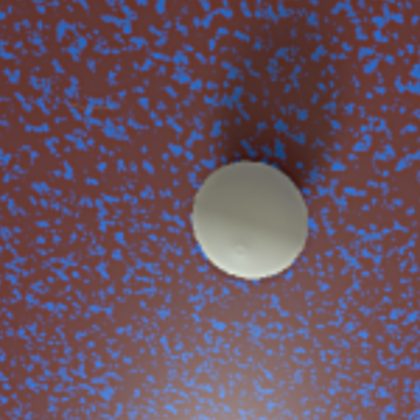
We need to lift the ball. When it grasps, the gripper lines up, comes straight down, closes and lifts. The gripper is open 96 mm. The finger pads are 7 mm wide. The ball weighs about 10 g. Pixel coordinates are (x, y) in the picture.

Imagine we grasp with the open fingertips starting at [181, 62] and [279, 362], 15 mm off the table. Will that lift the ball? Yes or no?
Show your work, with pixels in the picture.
Way in: clear.
The fingers overlap it by 17 mm from their tips.
Width at the pads: 31 mm
Once gripped, the pads press on it about 10° from head-on.
Weight: about 10 g
Center of mass: [251, 220], 5 mm horizontally from the middle of where it's gripped
The pads can hold that.
Answer: Yes
